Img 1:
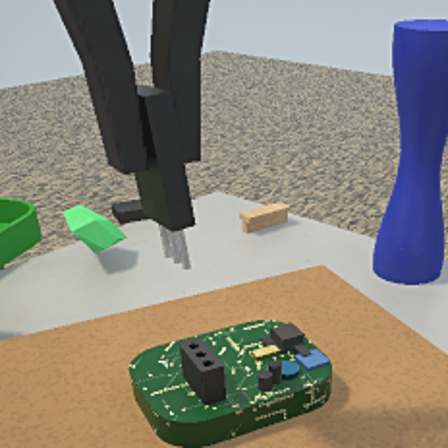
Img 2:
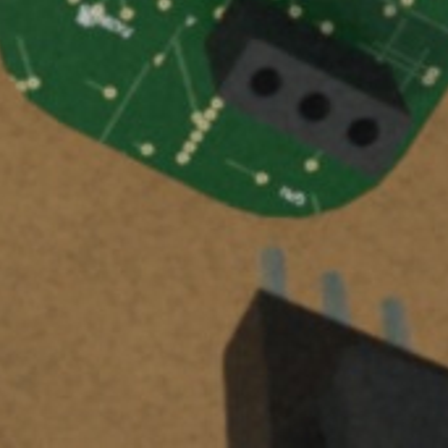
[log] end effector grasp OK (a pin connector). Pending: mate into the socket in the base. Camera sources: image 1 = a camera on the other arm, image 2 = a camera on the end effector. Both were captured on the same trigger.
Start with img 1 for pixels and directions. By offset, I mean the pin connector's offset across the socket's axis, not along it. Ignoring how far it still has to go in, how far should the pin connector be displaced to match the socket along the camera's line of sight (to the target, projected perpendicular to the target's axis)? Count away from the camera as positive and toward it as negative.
-0.6 mm
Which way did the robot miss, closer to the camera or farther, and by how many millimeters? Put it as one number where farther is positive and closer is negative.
+0.6 mm
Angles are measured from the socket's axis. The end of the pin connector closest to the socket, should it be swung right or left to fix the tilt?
It should be swung left.
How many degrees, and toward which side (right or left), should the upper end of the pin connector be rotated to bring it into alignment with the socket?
5.1° to the right
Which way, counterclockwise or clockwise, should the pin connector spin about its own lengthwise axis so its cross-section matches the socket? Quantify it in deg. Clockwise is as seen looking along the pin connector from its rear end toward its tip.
Clockwise, 5.4°
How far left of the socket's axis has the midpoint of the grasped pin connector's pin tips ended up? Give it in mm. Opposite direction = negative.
3.3
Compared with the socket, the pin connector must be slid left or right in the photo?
Right
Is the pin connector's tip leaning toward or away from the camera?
It's leaning toward the camera.
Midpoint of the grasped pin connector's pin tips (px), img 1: (177, 262)
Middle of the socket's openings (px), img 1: (200, 354)
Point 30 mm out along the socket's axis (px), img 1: (190, 248)
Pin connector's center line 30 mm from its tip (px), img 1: (150, 131)
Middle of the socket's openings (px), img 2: (315, 109)
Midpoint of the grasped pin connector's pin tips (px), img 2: (332, 282)
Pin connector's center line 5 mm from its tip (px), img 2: (337, 319)
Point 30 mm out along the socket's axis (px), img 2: (379, 285)
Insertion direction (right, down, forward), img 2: [0.00, -0.27, 0.96]
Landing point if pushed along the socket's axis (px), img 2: (282, 127)
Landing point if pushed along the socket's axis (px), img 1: (188, 353)
